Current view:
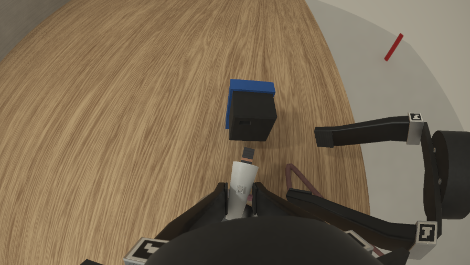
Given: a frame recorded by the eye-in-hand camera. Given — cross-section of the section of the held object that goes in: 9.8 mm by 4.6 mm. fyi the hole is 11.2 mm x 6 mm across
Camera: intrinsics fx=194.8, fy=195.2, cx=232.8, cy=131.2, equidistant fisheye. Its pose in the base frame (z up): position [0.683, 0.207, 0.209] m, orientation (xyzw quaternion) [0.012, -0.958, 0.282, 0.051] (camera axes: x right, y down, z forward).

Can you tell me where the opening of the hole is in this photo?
[245, 123]

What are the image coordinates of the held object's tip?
[249, 148]

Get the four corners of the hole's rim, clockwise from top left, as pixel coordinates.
[239, 120], [251, 121], [250, 125], [239, 124]

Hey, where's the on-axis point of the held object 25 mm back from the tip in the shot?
[243, 175]

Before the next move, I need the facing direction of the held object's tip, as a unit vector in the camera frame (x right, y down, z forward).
[0.23, -0.93, 0.28]

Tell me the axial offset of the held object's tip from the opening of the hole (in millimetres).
23.7

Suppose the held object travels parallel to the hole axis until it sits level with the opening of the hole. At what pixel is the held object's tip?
[247, 127]

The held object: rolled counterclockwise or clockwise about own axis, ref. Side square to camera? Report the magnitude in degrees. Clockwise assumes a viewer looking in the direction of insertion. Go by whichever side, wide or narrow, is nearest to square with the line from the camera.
Can't tell exactly from this view: probably between 12 deg clockwise and 28 deg counterclockwise. I'd look again from closer, or from another side.

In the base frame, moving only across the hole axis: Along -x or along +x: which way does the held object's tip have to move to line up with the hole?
+x

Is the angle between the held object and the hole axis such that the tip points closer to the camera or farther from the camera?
closer

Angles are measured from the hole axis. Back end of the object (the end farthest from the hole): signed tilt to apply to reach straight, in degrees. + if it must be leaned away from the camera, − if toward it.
-15°

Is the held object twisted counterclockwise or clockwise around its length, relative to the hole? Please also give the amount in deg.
Can't tell exactly from this view: somewhere between 13 deg clockwise and 27 deg counterclockwise. A closer look or another angle would help.

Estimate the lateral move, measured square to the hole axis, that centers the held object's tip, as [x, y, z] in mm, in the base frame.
[3.7, 0.1, 6.7]

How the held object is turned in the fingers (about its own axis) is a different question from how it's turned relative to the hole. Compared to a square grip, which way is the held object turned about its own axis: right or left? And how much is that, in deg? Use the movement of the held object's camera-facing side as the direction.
Can't tell exactly from this view: probably between 26 deg left and 13 deg right. A closer look or another angle would help.

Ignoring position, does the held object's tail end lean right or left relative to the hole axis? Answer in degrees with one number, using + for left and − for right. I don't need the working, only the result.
16

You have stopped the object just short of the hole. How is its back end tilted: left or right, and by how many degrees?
Left, 16°

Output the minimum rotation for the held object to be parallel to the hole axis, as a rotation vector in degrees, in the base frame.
[17, 0, 13]

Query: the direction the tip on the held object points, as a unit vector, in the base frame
[-0.21, -0.93, 0.29]

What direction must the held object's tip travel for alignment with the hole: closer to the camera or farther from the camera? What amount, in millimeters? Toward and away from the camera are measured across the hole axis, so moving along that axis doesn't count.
7.3 mm closer
